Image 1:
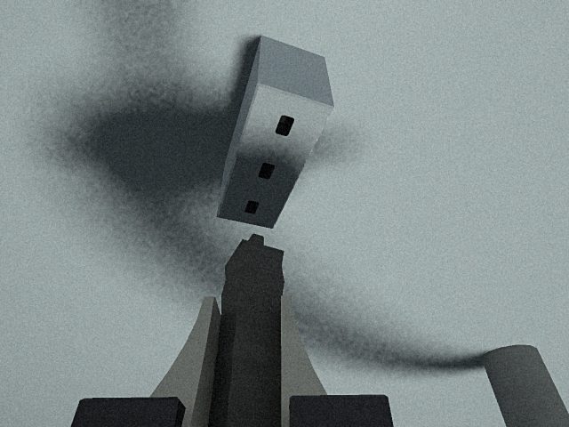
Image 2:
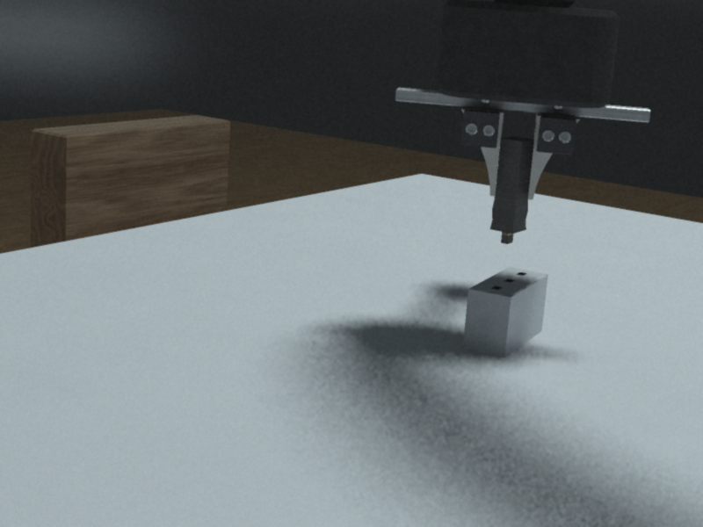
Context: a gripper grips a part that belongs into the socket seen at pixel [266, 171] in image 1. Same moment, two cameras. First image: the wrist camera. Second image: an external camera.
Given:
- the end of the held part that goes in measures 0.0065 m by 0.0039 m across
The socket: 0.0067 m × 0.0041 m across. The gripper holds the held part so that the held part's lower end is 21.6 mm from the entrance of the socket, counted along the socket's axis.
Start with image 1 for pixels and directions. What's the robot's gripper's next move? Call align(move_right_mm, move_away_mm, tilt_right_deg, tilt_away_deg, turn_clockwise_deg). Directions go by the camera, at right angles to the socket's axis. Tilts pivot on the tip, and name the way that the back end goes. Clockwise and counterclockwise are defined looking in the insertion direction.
align(2.6, -9.3, 0, 0, -7)
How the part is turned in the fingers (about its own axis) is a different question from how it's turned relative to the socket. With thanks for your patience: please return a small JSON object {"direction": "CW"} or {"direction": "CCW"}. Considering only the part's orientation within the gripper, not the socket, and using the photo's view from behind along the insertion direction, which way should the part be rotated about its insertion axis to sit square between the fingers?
{"direction": "CCW"}
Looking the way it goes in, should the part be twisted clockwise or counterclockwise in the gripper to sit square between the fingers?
It should be twisted counterclockwise in the gripper.
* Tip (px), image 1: (254, 240)
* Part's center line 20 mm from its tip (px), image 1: (251, 299)
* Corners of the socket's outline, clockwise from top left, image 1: (263, 162), (275, 165), (269, 179), (257, 176)
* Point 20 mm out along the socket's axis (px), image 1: (264, 217)
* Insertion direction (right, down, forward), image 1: [-0.01, -0.74, 0.67]
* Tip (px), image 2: (506, 242)
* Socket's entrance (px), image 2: (509, 280)
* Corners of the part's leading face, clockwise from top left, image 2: (500, 242), (506, 241), (513, 242), (507, 244)
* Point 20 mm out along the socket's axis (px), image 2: (513, 242)
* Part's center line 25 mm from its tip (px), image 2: (511, 193)
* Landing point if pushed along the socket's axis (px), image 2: (502, 284)
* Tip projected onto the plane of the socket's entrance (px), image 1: (257, 191)
